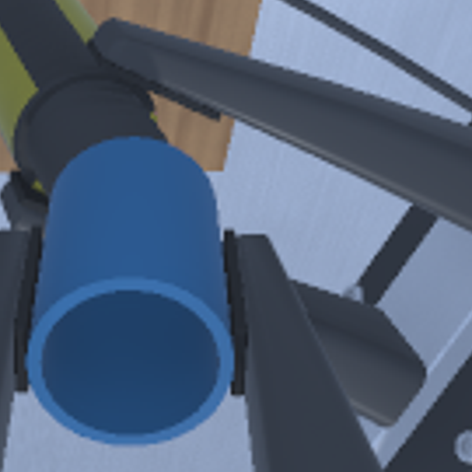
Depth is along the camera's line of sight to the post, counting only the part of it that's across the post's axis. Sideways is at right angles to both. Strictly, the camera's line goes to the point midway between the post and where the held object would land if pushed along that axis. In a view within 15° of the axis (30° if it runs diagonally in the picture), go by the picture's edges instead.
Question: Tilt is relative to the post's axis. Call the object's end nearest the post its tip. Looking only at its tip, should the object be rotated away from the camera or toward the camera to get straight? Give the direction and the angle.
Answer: Toward the camera, 13°
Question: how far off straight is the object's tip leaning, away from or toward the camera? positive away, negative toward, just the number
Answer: +13°
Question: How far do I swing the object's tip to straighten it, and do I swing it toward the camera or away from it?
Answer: 13°, toward the camera
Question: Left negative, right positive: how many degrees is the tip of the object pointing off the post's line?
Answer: 16°
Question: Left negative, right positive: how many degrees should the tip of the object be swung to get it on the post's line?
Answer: -16°
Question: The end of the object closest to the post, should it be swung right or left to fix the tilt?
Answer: It should be swung left.
